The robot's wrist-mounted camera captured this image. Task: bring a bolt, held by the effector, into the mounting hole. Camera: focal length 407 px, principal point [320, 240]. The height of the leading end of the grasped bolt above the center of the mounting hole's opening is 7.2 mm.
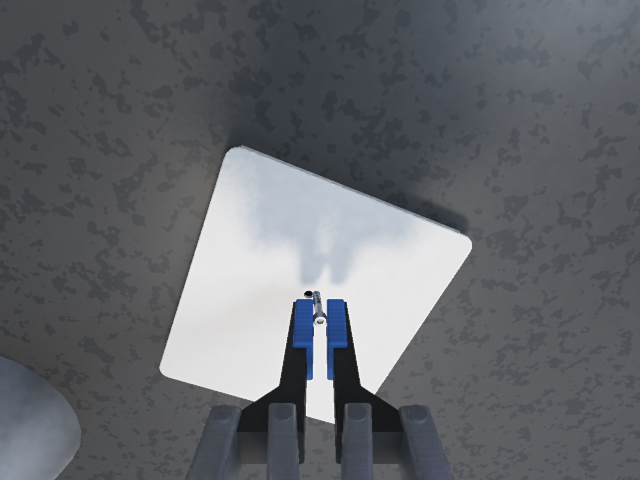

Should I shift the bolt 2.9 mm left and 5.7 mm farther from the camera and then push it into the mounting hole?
No. Swing the bolt's rear end 5.4° left, pivoting on its tip. Then make that move, and slide it straight in.
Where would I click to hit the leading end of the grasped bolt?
[316, 293]
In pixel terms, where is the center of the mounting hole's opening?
[308, 294]
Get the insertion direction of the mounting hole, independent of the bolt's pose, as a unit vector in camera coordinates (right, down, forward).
[0.00, -0.46, 0.89]
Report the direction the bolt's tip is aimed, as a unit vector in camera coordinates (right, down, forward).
[-0.09, -0.46, 0.88]
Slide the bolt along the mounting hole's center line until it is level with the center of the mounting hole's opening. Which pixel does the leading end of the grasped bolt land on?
[316, 283]
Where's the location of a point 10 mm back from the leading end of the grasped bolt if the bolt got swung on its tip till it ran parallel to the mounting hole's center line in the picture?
[316, 309]
